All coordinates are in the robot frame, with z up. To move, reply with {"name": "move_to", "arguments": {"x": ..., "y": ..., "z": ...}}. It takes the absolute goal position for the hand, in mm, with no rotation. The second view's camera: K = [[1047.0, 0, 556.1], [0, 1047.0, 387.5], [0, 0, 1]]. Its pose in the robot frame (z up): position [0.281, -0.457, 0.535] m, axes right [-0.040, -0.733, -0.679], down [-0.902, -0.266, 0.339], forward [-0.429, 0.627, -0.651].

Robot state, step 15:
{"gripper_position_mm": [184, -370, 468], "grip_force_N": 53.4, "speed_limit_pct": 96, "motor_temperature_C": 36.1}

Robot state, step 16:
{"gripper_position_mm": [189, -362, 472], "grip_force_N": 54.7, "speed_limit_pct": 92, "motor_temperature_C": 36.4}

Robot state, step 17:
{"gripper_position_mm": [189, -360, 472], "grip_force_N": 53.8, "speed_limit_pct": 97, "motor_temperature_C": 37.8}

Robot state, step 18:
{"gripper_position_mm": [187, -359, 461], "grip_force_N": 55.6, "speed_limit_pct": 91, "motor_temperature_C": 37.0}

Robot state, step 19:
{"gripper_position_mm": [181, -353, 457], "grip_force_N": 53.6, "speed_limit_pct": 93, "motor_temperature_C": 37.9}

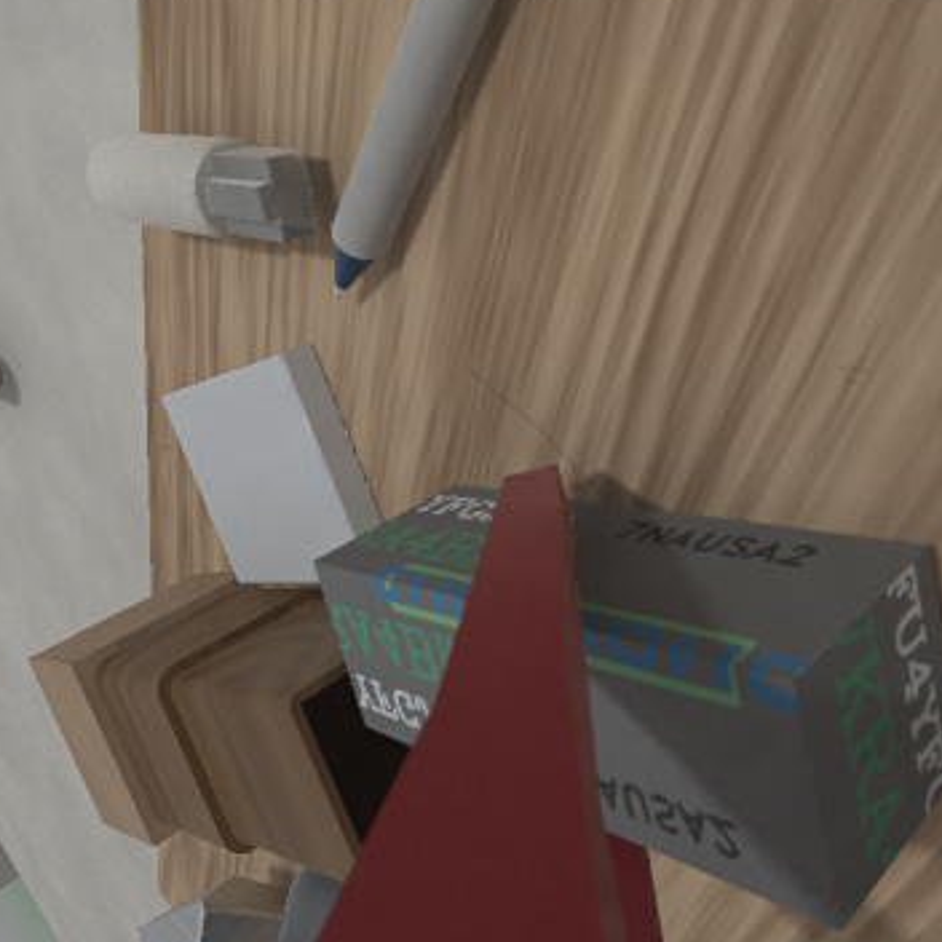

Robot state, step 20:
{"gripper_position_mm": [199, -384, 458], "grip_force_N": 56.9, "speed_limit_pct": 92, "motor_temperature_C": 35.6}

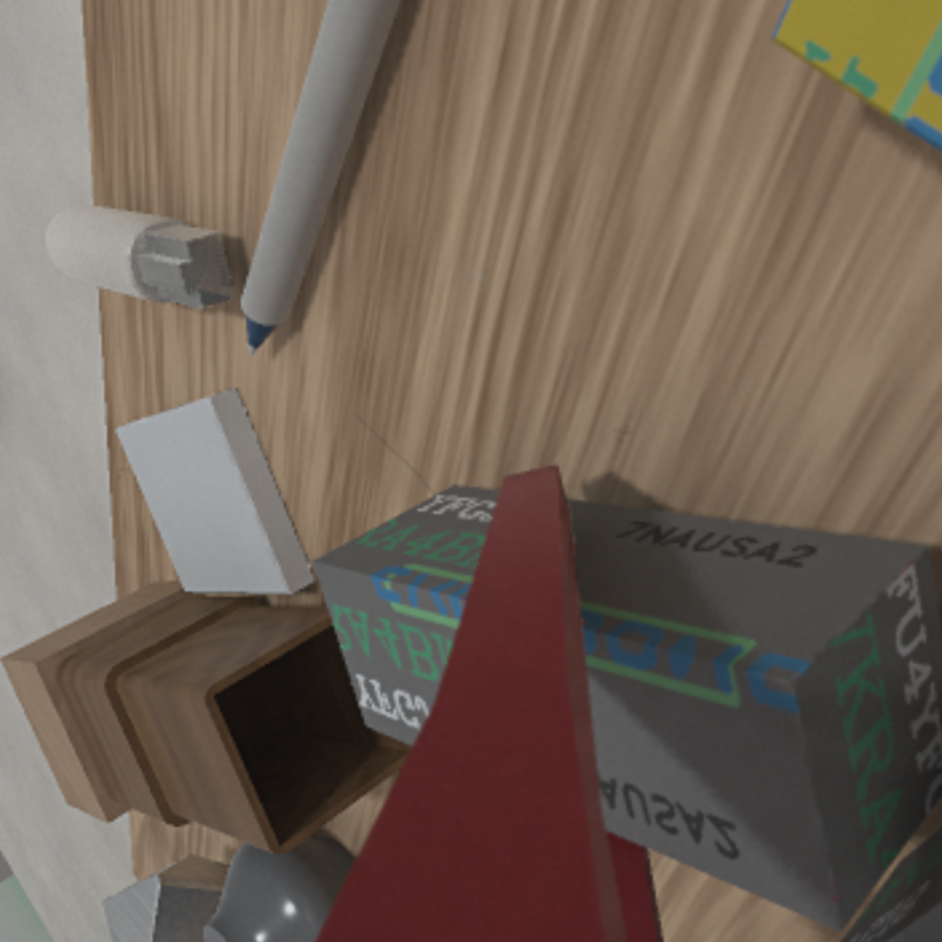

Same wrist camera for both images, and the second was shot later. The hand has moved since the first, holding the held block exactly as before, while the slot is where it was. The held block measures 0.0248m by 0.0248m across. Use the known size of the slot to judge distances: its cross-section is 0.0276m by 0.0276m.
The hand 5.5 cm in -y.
{"name": "move_to", "arguments": {"x": 199, "y": -439, "z": 458}}
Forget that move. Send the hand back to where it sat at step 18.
{"name": "move_to", "arguments": {"x": 187, "y": -359, "z": 461}}
